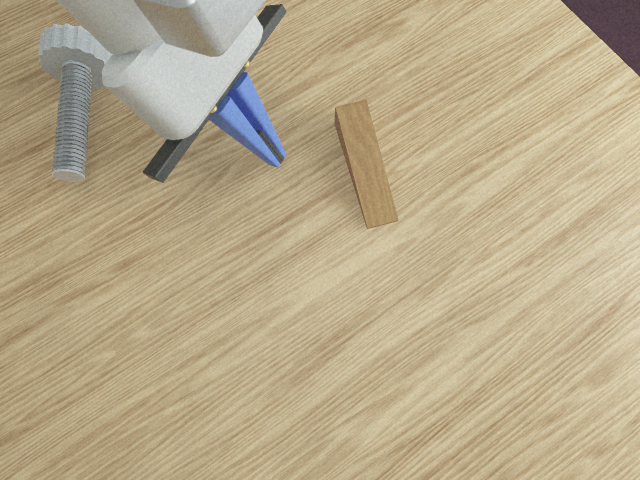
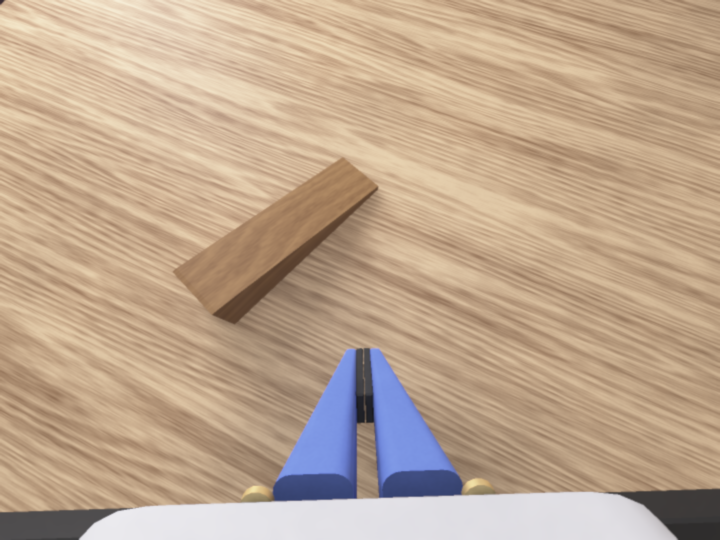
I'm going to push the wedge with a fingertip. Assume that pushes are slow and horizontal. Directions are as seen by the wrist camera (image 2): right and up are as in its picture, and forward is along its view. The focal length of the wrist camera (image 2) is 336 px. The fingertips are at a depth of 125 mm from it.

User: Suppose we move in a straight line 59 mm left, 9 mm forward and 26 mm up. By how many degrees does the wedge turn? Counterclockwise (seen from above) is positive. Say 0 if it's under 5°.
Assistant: -20

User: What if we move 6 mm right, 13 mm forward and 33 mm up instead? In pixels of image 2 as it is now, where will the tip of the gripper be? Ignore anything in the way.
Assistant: [377, 270]

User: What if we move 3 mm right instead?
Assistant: [372, 359]

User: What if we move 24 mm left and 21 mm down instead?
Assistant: [297, 415]

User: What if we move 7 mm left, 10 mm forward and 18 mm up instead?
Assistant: [346, 307]

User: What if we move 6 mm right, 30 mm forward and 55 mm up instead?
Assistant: [376, 222]
